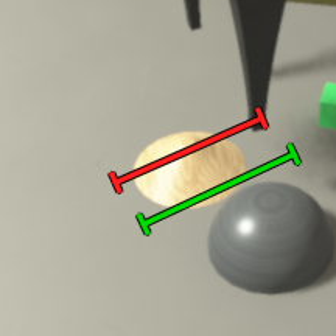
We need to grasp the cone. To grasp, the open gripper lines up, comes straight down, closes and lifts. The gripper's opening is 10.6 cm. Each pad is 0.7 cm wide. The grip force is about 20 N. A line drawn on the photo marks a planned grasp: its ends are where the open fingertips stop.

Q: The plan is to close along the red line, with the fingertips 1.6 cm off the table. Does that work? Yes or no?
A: No
